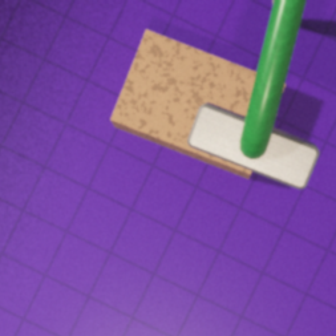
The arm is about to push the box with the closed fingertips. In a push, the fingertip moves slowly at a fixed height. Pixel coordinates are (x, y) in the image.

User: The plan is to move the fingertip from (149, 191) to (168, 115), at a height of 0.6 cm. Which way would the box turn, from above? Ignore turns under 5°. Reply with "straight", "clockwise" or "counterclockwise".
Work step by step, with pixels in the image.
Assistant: In the image, it goes mostly up.
The center of mass is at (198, 105).
The push's line passes left of the center of mass.
Pushing up, left of the center of mass, turns it clockwise.
Answer: clockwise
